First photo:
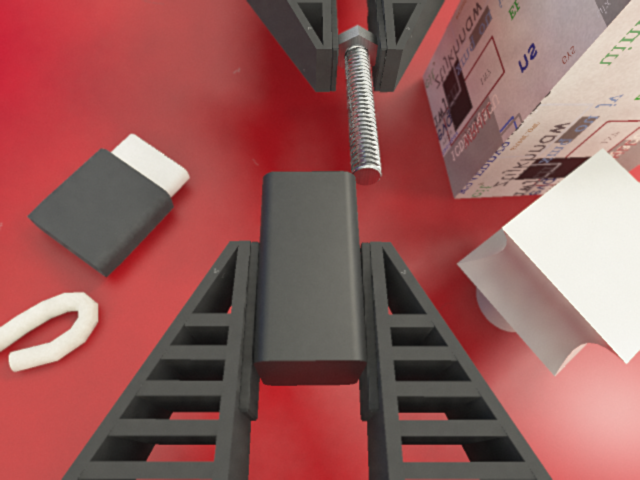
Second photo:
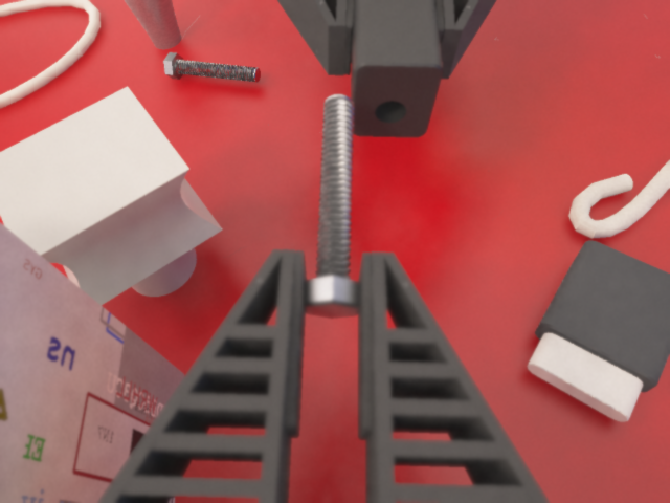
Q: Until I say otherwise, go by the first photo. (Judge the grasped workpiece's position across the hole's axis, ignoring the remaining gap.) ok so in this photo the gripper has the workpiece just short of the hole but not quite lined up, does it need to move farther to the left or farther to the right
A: farther to the left

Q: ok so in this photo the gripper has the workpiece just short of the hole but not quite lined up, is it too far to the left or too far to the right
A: too far to the right

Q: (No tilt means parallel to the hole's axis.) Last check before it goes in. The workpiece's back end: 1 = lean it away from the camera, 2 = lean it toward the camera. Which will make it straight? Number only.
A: 2

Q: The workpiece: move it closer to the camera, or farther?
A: Farther
